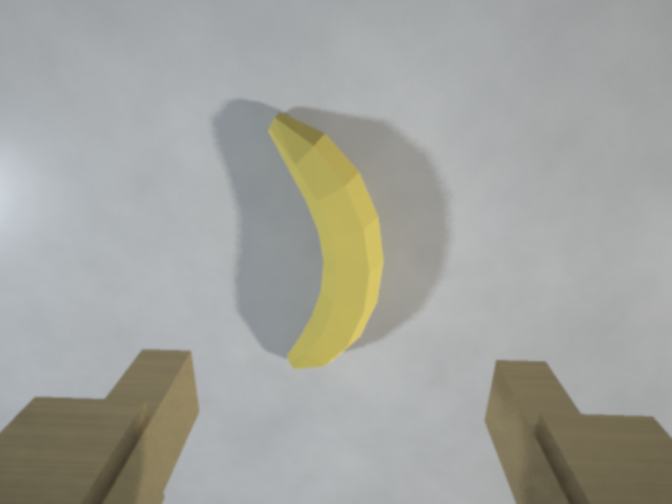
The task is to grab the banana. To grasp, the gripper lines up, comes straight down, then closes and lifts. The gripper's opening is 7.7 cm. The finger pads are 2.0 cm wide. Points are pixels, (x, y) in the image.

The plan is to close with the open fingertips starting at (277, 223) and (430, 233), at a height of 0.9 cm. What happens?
It's held firmly, and lifts cleanly.
